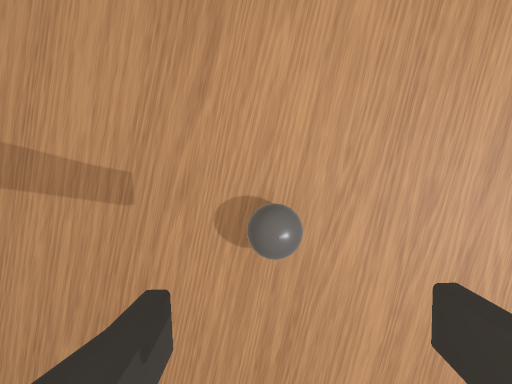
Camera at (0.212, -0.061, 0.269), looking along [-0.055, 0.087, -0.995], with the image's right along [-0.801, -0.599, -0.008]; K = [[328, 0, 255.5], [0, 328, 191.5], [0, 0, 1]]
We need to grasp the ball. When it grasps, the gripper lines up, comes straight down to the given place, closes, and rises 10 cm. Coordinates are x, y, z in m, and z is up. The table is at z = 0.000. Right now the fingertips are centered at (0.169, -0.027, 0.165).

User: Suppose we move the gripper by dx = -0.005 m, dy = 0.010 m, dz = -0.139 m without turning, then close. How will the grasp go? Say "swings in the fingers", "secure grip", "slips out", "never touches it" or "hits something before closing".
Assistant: secure grip

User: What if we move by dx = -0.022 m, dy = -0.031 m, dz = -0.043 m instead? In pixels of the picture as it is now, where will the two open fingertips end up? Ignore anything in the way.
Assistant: (275, 251) and (464, 247)

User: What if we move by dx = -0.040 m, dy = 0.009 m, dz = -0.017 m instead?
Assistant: (252, 375) and (472, 370)
